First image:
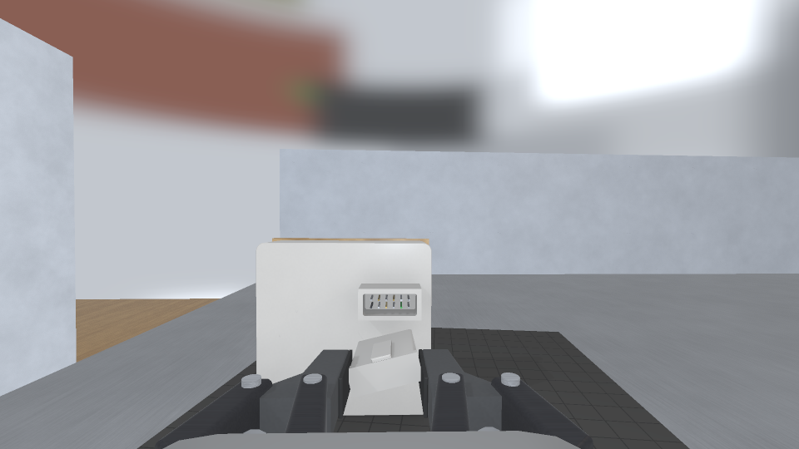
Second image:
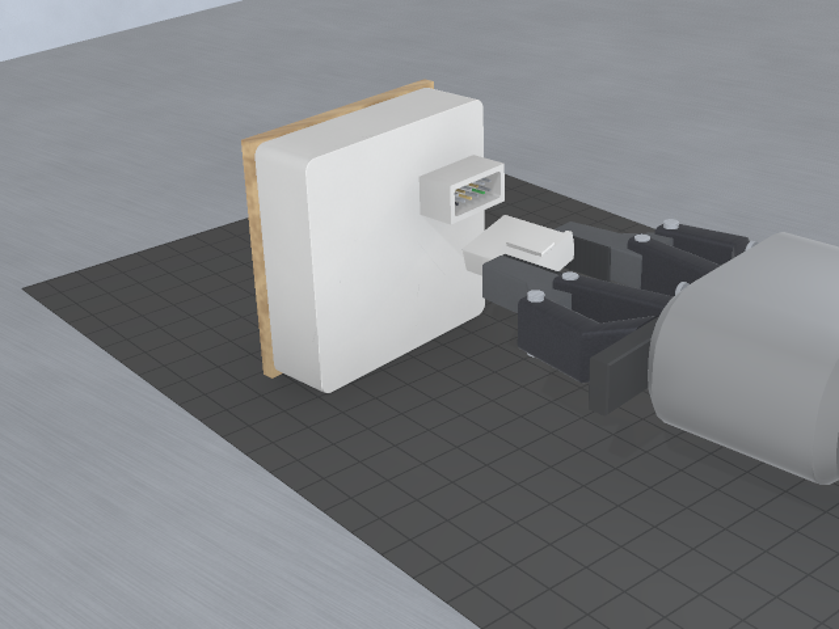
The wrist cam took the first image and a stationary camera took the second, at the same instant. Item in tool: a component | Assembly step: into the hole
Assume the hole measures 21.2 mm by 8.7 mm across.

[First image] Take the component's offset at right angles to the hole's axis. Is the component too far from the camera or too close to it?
Too far from the camera, by 14.8 mm.

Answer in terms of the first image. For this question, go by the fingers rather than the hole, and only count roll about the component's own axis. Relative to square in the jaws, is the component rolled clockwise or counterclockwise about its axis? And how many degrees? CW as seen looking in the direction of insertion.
counterclockwise, 13.6 degrees

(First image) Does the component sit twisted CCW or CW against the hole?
It sits twisted 13.6° CCW.

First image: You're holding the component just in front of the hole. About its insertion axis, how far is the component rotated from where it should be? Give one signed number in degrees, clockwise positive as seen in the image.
-13.6°

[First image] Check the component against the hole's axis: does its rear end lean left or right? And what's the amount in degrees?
0.0 degrees
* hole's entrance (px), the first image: (389, 304)
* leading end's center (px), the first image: (387, 345)
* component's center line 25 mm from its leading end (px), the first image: (384, 374)
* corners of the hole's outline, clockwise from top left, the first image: (362, 293), (417, 293), (416, 315), (362, 315)
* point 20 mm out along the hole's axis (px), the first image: (388, 318)
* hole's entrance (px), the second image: (478, 193)
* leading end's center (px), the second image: (485, 242)
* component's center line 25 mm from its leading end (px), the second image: (550, 263)
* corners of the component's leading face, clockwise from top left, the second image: (461, 248), (504, 213), (509, 236), (466, 271)
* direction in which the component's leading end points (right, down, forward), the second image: [-0.73, -0.29, 0.62]
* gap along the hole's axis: 3.7 mm
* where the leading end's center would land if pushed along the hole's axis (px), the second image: (476, 239)
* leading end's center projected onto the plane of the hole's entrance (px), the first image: (387, 342)
